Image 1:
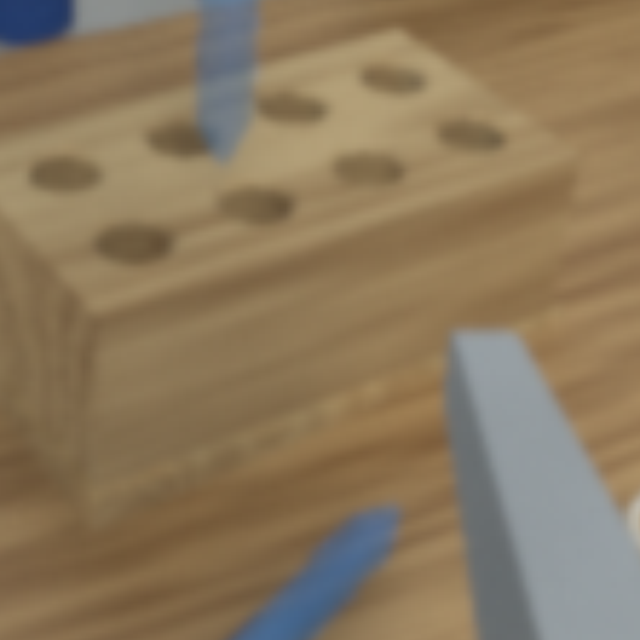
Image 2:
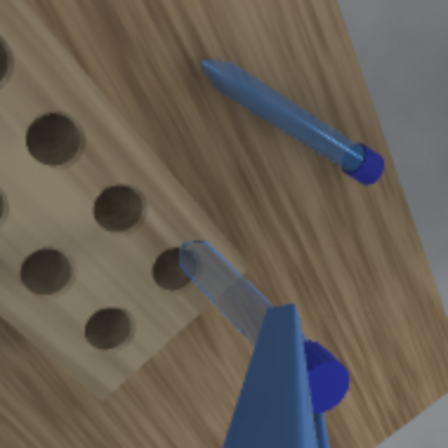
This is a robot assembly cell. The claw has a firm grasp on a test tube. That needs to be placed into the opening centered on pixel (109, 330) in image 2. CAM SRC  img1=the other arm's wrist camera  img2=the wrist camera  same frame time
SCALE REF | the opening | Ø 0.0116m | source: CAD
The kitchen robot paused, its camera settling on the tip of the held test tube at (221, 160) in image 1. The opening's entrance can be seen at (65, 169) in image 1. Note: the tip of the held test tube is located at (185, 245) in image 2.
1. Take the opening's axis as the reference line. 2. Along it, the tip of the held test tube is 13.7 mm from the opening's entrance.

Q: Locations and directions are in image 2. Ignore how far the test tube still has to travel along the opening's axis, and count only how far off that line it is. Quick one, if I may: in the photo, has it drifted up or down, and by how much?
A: Up, 24.5 mm

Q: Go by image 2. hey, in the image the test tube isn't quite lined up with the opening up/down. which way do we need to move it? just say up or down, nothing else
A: down
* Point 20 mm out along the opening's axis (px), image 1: (64, 60)
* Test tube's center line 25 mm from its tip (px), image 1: (228, 8)
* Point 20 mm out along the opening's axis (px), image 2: (135, 368)
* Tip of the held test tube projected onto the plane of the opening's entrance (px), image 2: (164, 224)
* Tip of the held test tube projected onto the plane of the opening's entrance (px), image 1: (217, 236)
